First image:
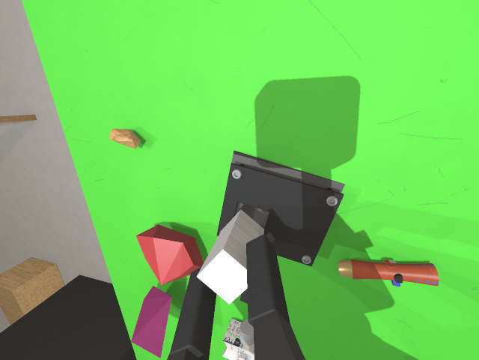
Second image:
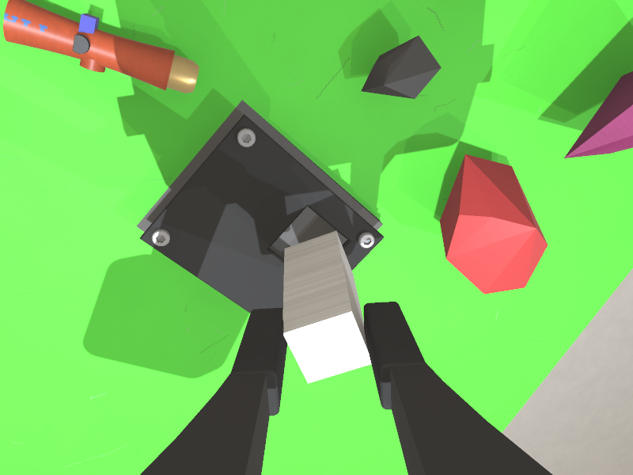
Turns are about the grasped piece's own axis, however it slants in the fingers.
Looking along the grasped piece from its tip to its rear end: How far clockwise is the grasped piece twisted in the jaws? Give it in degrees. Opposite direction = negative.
17

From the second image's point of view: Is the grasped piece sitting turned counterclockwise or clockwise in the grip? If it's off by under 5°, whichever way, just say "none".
Counterclockwise

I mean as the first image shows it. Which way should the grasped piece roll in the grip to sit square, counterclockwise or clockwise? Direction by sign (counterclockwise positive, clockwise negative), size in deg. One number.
-17
